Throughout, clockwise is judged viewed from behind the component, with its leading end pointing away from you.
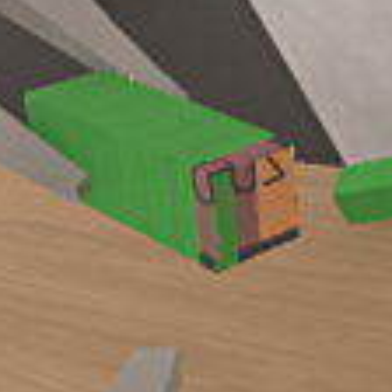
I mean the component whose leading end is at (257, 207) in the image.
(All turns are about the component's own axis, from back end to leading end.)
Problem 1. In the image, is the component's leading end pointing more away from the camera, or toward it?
Toward
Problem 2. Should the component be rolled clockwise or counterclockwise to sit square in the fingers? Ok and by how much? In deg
Clockwise, 19°
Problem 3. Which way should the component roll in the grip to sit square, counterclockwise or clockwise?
Clockwise
